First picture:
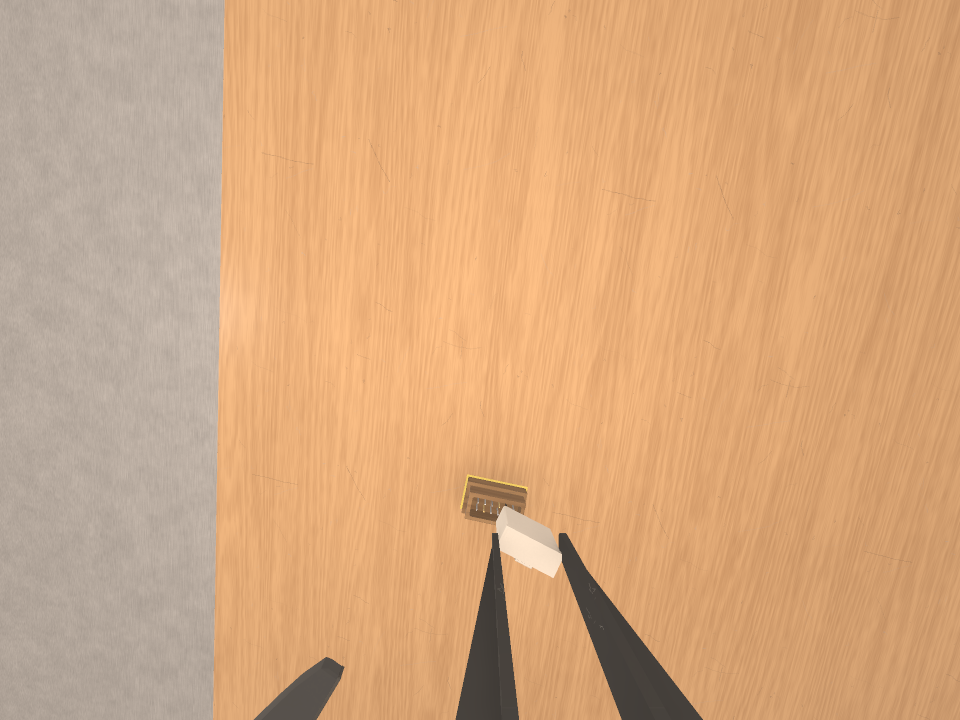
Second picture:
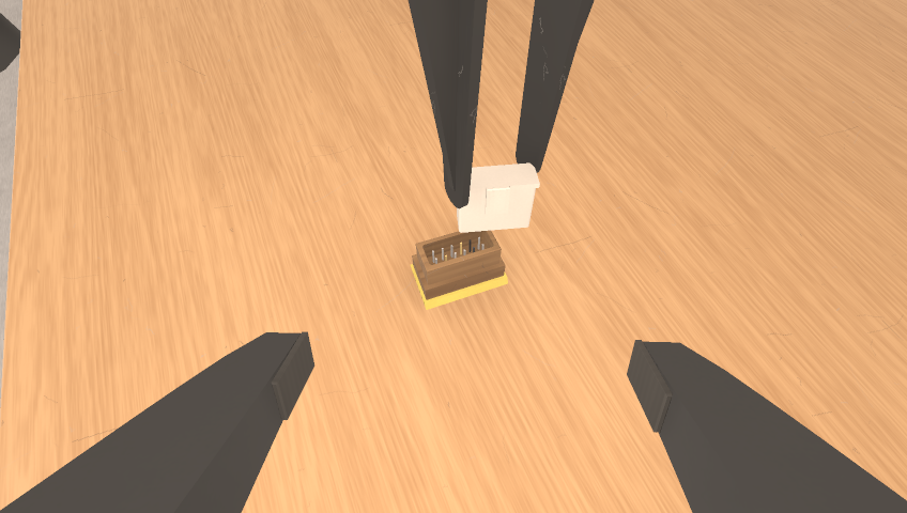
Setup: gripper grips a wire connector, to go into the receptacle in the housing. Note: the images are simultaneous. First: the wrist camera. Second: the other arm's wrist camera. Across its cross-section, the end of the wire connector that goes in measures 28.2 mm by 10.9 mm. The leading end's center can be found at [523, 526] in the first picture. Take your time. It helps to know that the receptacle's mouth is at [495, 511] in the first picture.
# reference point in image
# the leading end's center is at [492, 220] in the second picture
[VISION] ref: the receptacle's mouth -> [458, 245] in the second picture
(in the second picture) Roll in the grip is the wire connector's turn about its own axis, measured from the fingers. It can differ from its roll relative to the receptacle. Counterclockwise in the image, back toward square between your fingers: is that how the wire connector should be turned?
Yes
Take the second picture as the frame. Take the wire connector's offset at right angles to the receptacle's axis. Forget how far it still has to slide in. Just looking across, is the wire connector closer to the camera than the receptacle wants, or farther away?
farther away
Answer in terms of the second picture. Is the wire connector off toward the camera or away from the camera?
away from the camera
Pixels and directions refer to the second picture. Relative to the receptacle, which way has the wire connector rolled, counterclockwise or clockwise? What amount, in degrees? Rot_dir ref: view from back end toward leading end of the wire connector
Clockwise, 15 degrees
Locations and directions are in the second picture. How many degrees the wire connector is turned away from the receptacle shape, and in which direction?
15° clockwise
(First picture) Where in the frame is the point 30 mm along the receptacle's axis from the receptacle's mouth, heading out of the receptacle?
[498, 541]
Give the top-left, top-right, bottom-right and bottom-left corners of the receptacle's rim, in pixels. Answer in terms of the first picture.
[472, 496], [521, 507], [517, 526], [468, 516]
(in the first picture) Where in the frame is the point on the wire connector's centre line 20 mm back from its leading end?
[528, 547]
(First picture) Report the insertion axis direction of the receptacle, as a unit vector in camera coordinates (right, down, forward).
[0.00, 0.02, 1.00]
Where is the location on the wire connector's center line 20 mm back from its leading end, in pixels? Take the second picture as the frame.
[495, 183]
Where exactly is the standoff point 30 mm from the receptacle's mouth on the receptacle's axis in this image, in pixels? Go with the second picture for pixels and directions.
[458, 194]
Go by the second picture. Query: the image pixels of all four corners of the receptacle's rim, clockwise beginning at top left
[421, 245], [484, 227], [494, 246], [430, 265]
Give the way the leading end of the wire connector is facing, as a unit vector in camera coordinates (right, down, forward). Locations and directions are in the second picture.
[0.02, 0.61, 0.79]
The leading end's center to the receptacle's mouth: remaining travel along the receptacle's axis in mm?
10.1 mm
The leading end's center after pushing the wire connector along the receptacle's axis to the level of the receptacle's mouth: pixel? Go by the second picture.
[490, 236]
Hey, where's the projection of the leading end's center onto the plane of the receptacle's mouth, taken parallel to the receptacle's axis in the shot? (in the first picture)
[520, 516]
